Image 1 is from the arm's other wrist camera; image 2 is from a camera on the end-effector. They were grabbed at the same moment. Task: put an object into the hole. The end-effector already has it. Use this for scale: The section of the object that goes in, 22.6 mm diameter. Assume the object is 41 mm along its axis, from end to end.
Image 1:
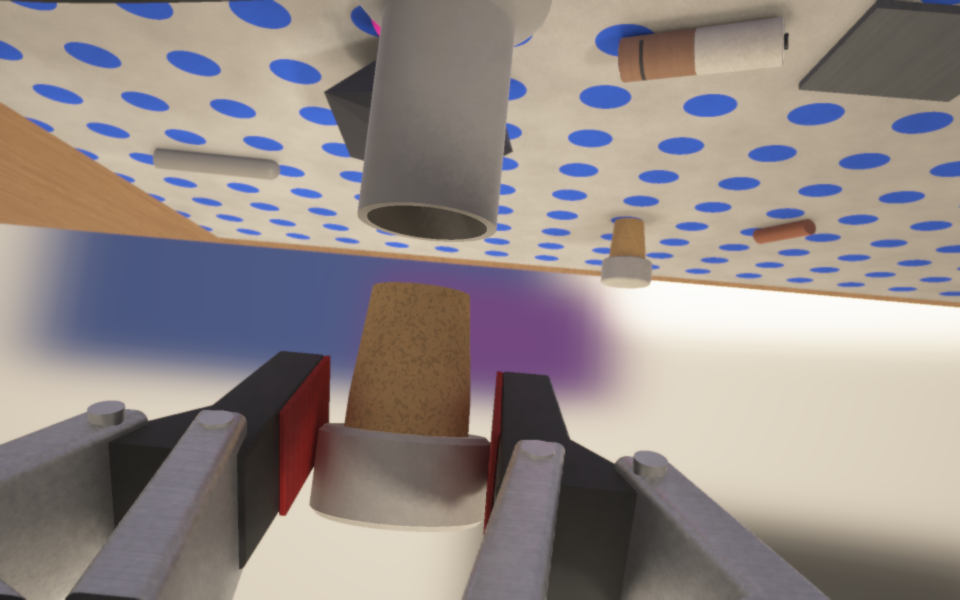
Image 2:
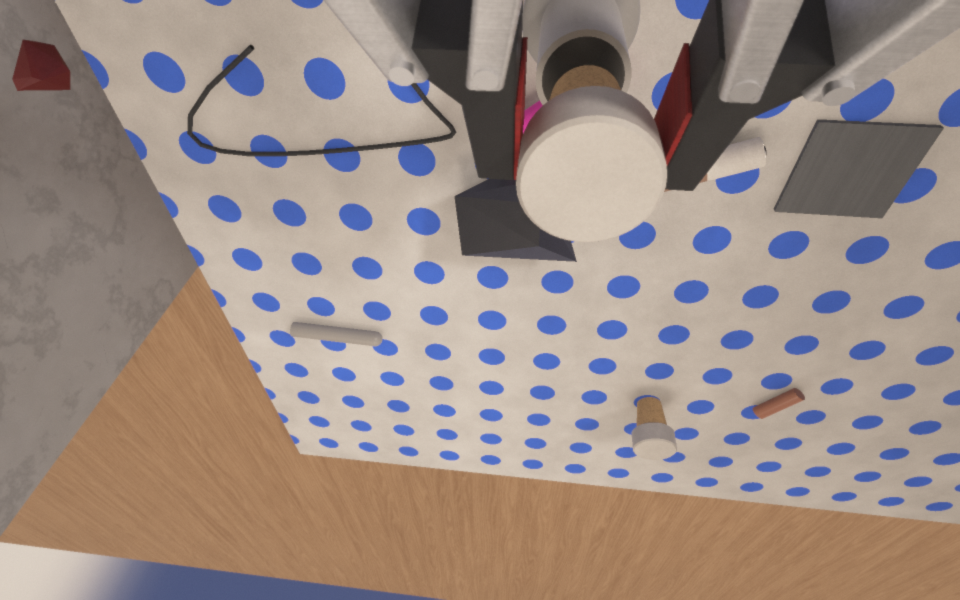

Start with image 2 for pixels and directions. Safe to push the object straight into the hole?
Yes. It's lined up and straight, so guide it straight in.
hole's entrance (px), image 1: [427, 224]
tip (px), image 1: [421, 291]
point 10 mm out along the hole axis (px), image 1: [421, 274]
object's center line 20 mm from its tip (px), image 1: [410, 397]
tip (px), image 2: [585, 100]
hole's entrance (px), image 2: [582, 79]
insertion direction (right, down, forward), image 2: [0.12, -0.71, 0.69]
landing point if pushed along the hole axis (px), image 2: [583, 79]
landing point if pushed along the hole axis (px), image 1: [429, 224]
